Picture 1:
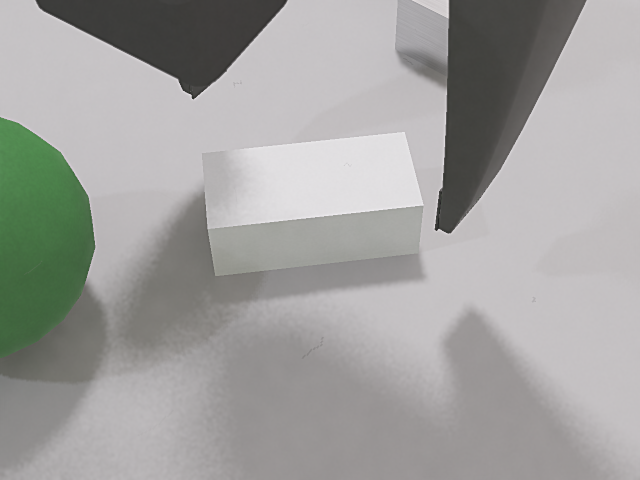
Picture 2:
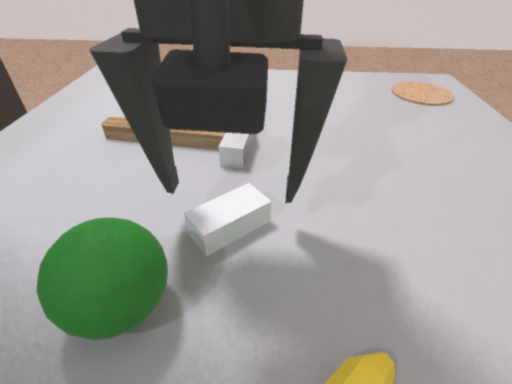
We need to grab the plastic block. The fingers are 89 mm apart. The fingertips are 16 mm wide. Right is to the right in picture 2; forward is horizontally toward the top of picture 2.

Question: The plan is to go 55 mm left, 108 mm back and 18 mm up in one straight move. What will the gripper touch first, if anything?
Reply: The ball
